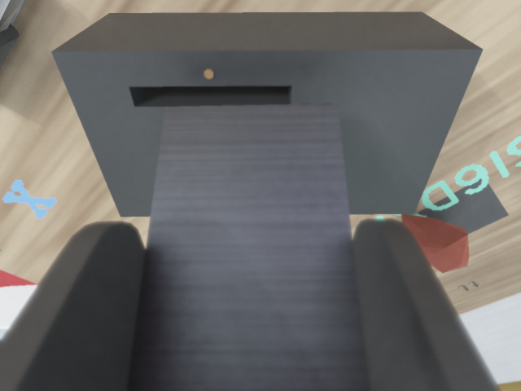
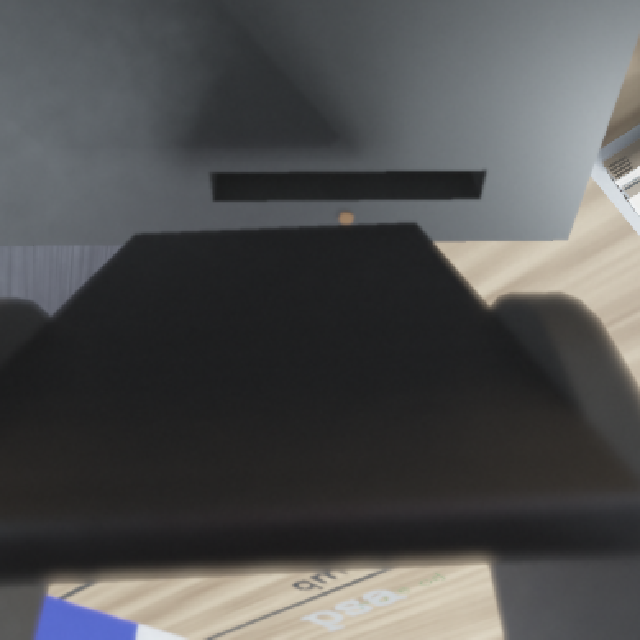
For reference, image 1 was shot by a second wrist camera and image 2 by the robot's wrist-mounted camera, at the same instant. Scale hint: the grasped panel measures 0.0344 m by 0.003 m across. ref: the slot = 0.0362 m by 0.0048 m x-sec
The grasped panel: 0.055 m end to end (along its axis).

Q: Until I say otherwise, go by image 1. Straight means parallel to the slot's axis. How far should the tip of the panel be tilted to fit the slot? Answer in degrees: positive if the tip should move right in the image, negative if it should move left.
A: +5°

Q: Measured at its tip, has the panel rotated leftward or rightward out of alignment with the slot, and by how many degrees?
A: Leftward, 5°

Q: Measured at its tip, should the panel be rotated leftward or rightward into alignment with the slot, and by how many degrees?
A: Rightward, 5°

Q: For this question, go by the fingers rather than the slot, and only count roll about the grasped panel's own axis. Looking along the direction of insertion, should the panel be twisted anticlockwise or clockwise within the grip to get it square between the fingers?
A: clockwise

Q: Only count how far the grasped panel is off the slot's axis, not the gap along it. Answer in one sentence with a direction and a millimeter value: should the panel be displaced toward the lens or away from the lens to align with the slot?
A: It should be displaced 3.3 mm away from the lens.

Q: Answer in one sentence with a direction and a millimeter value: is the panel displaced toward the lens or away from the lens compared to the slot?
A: It is displaced 3.3 mm toward the lens.

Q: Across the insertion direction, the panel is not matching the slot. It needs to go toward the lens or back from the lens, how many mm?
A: Back from the lens, 3.3 mm.

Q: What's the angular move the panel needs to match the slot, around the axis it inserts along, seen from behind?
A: 2 degrees clockwise

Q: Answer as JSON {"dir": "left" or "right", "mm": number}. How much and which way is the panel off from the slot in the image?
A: {"dir": "right", "mm": 8.8}

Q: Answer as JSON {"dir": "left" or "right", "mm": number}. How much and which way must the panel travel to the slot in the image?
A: {"dir": "left", "mm": 8.8}

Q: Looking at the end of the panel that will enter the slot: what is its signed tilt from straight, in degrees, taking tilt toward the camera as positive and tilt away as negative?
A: 27°

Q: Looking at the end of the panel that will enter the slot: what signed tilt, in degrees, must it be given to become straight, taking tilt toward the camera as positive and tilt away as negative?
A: -27°
